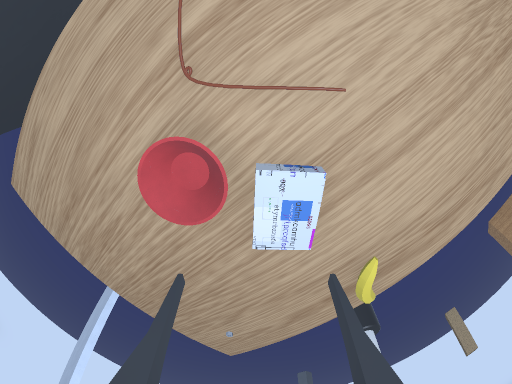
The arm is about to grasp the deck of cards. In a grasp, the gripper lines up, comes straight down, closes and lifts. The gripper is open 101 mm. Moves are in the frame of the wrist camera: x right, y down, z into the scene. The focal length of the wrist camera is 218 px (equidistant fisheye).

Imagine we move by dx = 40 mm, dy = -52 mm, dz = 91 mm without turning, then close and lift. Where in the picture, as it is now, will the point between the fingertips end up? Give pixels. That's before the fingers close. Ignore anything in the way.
(293, 199)

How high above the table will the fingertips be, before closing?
13 mm

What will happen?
It's held firmly, and lifts cleanly.
